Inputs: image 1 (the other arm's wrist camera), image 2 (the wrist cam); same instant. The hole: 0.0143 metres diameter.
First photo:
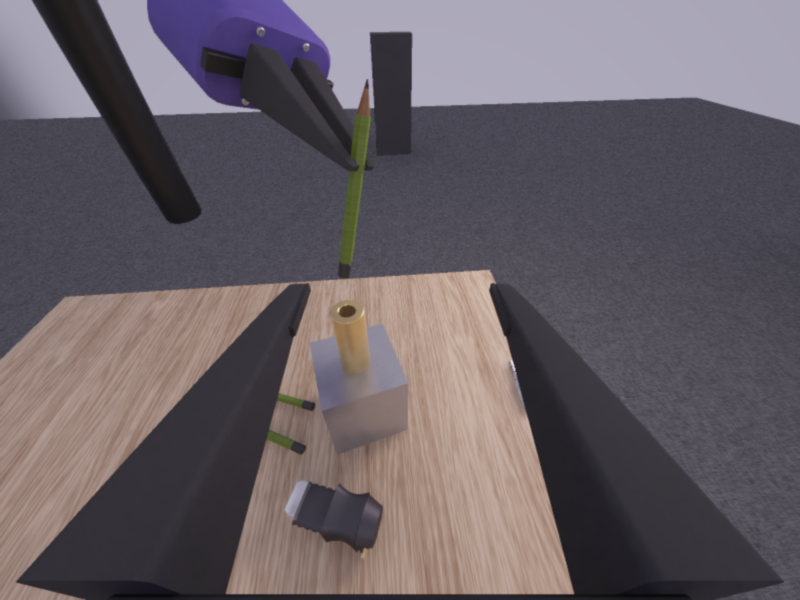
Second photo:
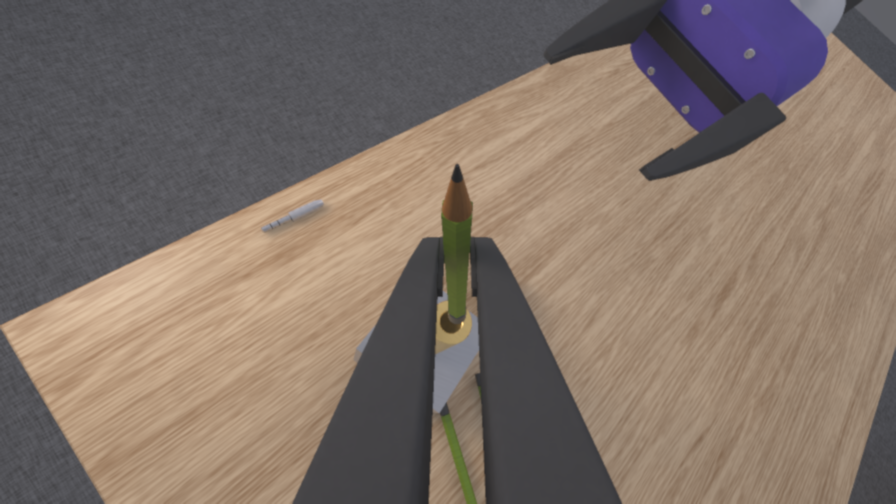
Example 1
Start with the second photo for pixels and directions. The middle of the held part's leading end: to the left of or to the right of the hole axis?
Left
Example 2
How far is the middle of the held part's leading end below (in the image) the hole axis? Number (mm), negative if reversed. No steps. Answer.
2.8
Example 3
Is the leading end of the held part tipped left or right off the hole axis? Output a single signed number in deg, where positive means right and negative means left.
16
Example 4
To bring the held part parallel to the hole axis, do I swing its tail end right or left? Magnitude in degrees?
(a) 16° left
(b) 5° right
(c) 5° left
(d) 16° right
d
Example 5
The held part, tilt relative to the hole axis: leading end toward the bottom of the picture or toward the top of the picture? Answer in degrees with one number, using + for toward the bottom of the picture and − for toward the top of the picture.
3
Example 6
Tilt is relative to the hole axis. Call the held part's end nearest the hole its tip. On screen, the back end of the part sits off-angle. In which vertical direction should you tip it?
Down
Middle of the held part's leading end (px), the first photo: (343, 276)
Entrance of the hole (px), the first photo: (347, 310)
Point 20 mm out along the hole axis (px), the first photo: (343, 292)
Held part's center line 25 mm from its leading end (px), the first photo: (347, 246)
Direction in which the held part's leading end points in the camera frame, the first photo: [-0.19, 0.85, 0.50]
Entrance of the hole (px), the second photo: (451, 321)
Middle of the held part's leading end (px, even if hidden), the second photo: (457, 315)
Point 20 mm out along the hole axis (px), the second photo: (460, 315)
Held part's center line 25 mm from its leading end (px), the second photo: (457, 301)
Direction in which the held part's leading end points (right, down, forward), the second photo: [0.00, 0.43, 0.90]
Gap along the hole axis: 30.8 mm
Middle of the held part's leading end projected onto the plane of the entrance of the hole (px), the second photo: (443, 325)
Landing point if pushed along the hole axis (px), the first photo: (348, 305)
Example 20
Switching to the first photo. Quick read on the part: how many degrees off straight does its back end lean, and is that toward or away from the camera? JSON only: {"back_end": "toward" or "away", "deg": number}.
{"back_end": "away", "deg": 8}
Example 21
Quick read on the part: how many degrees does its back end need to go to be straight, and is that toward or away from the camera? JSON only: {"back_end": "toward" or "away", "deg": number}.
{"back_end": "toward", "deg": 8}
